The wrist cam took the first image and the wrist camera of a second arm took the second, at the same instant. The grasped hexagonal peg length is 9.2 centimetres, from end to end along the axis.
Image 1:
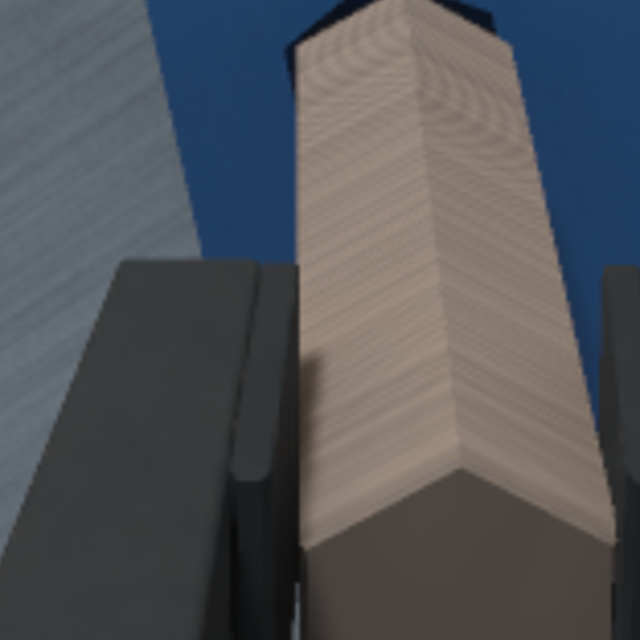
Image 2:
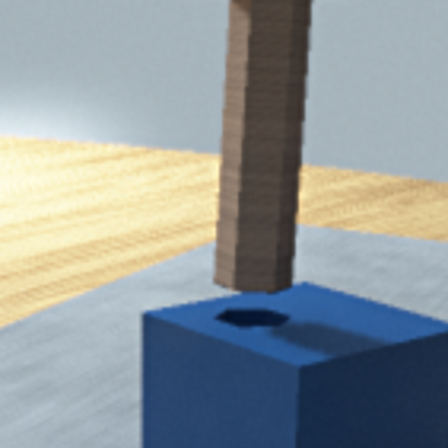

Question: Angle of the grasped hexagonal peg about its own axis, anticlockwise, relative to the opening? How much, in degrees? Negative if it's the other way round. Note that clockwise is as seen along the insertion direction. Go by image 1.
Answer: -11
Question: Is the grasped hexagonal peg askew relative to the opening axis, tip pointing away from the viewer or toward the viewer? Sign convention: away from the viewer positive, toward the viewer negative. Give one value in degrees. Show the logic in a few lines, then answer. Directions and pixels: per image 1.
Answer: If it were straight, the grasped hexagonal peg would be seen about 18° from end-on
It's seen about 17° from end-on
Its rear end leans 18 - 17 = 1° toward the viewer, so its tip points away from the viewer
Answer: 1
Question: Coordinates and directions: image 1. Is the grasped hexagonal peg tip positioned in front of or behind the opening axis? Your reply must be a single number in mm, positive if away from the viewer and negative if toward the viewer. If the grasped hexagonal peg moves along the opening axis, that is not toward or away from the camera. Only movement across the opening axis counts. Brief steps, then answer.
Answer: Image 1: tip at x=403, y=102, opening at x=399, y=88
Image 2: tip at x=252, y=286, opening at x=252, y=317
Let g be the gap along the axis, d the offset away from image 1's camera, and s the offset to the right in image 1
s ≈ 0.4 mm
In image 1 it looks 1.1 mm out along the axis: 0.3 g + 0.95 d = 1.1
In image 2 it looks 7.5 mm out along the axis: 0.97 g - 0.23 d + 0.12 s = 7.5
Solving: g = 7.4 mm, d = -1.2 mm
Answer: -1.2
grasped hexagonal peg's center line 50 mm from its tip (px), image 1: x=428, y=333
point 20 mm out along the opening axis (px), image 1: x=394, y=168
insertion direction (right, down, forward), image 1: [-0.01, -0.35, 0.94]
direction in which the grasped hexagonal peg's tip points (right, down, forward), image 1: [-0.06, -0.34, 0.94]
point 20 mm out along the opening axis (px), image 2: x=255, y=234
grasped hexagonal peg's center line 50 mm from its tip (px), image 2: x=266, y=73
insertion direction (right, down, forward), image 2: [-0.02, 0.93, 0.37]
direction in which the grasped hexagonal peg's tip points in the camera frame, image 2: [-0.06, 0.94, 0.34]
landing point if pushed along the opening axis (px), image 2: x=252, y=316
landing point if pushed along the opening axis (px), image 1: x=405, y=74
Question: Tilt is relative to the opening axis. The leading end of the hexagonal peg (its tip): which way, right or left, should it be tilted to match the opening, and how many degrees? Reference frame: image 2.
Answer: Right, 2°
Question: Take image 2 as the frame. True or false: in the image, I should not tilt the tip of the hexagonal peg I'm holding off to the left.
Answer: True
